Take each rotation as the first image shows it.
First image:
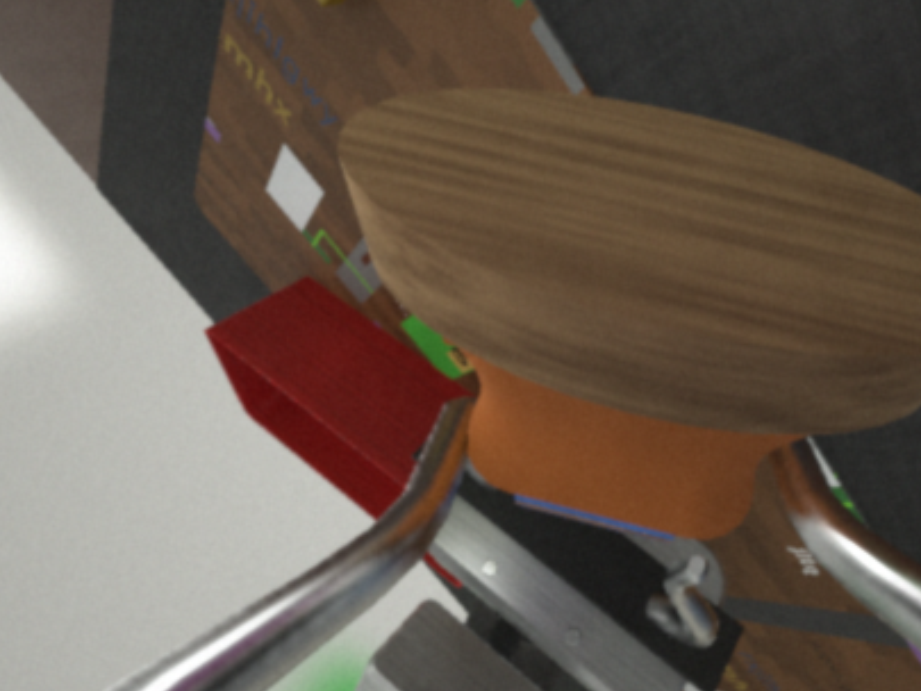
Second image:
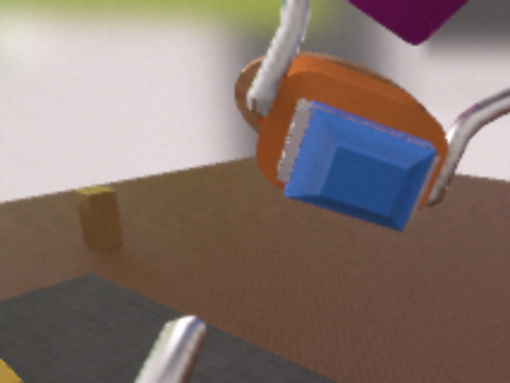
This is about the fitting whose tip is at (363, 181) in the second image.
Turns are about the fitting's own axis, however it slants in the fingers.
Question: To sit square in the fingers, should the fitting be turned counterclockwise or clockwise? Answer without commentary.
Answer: counterclockwise
